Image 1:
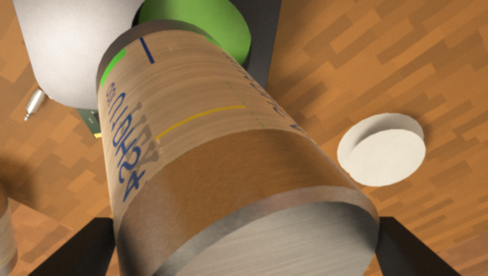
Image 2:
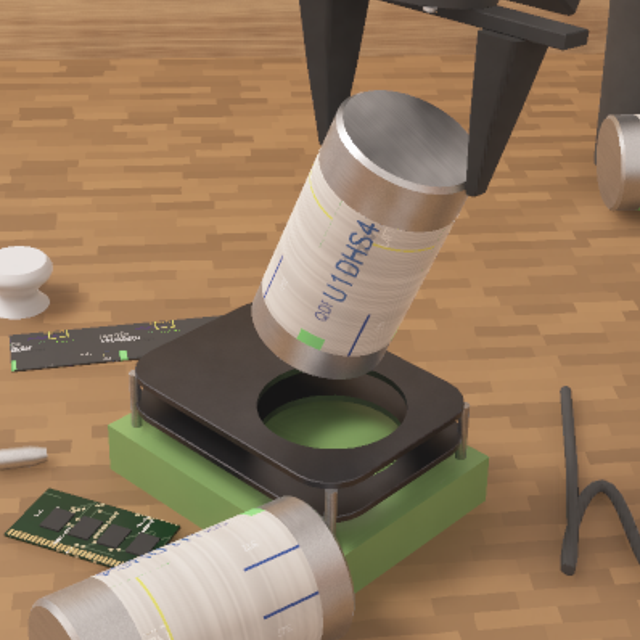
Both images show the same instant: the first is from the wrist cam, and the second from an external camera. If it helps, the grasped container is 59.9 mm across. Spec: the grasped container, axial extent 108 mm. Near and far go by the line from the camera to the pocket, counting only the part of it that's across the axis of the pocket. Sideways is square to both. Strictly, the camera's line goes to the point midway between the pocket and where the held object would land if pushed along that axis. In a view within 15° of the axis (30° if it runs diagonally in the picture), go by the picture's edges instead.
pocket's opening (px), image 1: (191, 49)
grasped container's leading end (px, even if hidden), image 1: (166, 84)
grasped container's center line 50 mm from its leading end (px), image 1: (197, 146)
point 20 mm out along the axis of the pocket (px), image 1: (187, 65)
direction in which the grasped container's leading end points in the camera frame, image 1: [-0.39, -0.55, 0.74]
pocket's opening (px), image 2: (332, 404)
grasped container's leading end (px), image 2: (317, 328)
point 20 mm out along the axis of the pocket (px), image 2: (333, 365)
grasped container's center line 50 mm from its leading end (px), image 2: (358, 245)
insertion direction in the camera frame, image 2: [-0.06, 0.88, 0.46]
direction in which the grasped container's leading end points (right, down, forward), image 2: [-0.38, 0.72, 0.58]
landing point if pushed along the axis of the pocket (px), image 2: (316, 400)
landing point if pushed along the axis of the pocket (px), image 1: (178, 52)
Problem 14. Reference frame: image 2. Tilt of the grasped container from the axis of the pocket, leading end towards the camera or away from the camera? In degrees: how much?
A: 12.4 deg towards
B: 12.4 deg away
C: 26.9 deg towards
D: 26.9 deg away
B
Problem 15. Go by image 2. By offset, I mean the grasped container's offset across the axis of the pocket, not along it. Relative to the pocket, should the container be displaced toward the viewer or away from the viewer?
Toward the viewer
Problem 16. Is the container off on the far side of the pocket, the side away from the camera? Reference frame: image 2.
Yes
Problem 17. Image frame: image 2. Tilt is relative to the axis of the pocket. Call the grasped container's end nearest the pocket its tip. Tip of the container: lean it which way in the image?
Right
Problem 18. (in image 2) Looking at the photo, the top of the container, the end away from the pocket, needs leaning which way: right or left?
left
